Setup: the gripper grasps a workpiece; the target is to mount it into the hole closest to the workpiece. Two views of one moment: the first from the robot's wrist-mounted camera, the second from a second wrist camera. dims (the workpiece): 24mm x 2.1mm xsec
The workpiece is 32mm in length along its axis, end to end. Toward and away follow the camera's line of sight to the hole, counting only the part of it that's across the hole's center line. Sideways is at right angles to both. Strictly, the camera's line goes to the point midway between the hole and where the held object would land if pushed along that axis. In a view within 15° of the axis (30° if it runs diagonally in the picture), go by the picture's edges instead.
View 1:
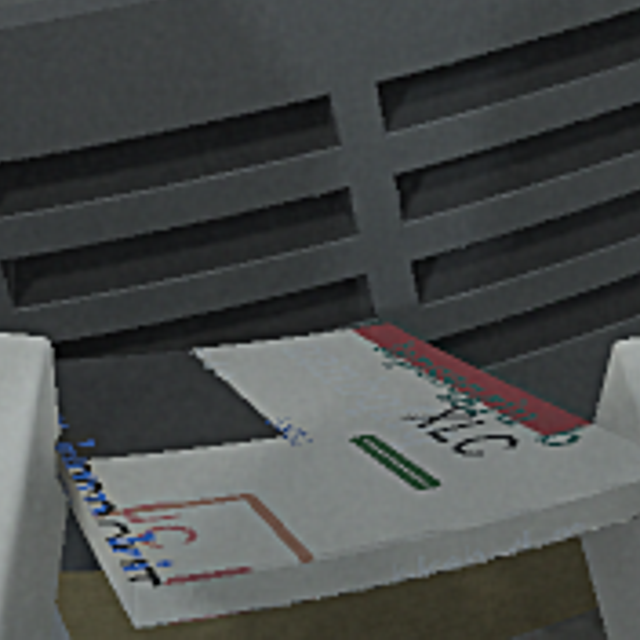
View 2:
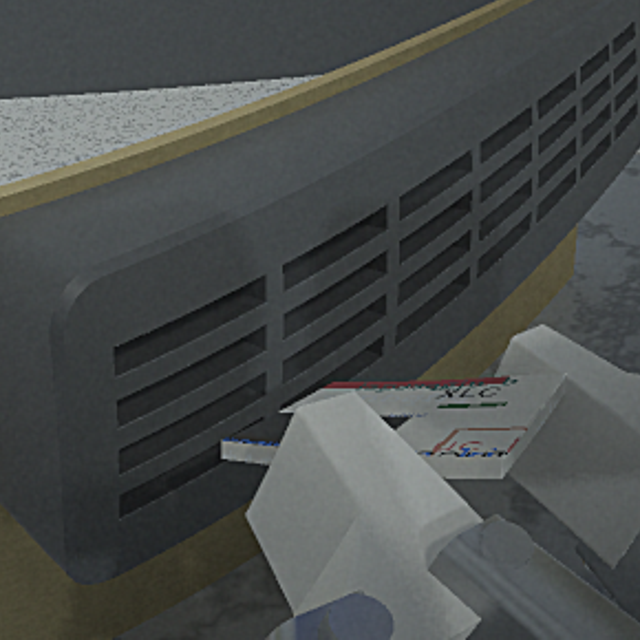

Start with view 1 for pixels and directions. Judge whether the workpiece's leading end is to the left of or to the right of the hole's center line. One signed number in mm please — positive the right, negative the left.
0

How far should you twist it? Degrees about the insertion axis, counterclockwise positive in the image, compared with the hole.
+12

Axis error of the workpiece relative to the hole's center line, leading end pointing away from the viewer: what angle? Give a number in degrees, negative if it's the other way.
13

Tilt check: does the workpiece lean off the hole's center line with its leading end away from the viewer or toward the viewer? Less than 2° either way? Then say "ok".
away
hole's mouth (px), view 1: x=181, y=253
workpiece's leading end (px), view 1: x=208, y=362
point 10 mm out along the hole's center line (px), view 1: x=197, y=318
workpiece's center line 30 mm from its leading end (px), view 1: x=412, y=537
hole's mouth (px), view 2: x=198, y=375
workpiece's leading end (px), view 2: x=282, y=417
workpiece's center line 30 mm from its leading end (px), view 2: x=522, y=420
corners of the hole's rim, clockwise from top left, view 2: x=117, y=401, x=267, y=324, x=267, y=350, x=118, y=428
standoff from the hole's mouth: 16 mm
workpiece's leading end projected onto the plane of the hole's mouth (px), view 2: x=198, y=375
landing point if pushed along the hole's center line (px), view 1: x=181, y=253
